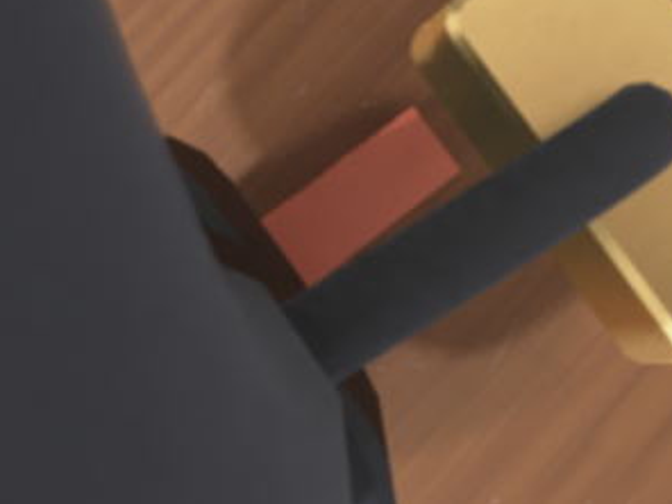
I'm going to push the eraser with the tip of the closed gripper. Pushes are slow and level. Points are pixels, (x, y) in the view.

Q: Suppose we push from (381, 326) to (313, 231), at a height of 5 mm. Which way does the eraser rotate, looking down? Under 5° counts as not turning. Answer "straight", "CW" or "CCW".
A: CW
